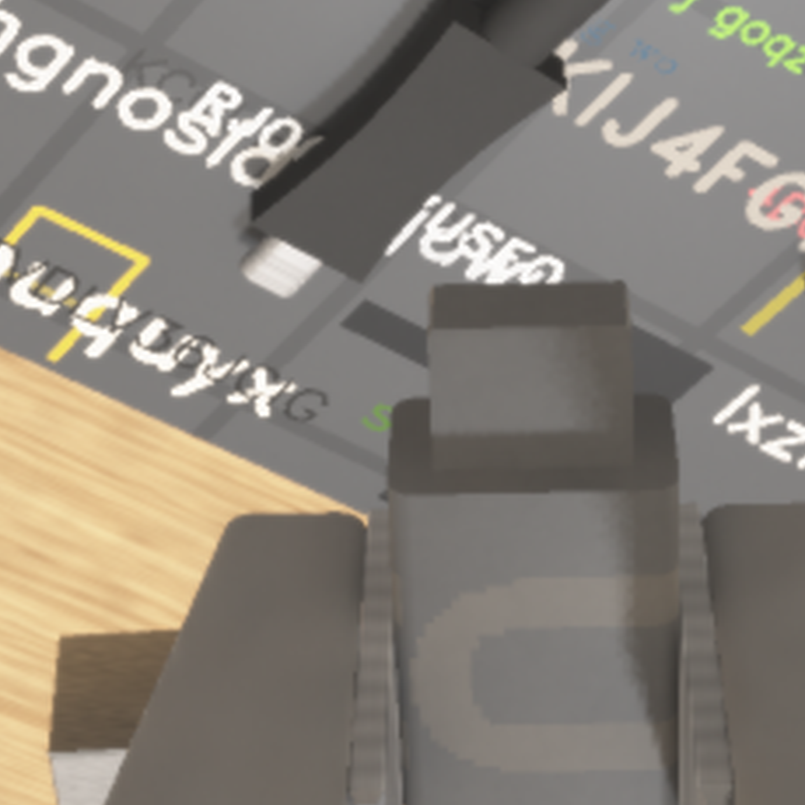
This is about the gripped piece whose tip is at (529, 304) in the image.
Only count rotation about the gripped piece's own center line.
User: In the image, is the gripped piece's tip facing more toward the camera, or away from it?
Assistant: toward
